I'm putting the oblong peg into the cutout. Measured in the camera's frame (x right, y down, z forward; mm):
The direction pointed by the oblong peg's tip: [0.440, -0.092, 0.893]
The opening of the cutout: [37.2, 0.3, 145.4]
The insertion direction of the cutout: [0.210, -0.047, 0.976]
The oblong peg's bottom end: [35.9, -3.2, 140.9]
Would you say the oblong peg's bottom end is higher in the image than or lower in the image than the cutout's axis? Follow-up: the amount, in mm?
higher, 4 mm
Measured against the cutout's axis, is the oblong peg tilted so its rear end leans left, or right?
left
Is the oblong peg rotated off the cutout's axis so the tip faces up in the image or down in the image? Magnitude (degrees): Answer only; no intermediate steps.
up, 3°
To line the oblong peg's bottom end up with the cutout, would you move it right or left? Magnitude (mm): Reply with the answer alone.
0 mm
